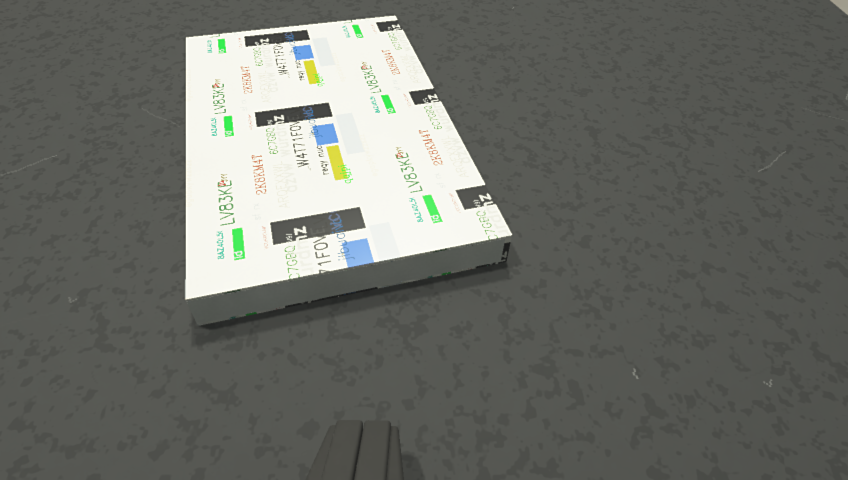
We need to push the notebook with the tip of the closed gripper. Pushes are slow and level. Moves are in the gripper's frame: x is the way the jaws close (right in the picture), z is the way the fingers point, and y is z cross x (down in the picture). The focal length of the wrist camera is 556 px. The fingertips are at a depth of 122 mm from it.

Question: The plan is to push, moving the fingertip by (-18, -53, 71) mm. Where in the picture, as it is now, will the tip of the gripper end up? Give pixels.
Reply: (327, 181)

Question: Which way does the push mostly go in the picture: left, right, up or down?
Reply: up

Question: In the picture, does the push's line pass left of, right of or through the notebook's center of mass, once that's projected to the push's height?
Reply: Through it

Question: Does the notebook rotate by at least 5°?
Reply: No.

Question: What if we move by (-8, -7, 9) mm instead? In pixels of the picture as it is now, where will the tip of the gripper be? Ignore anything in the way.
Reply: (333, 400)
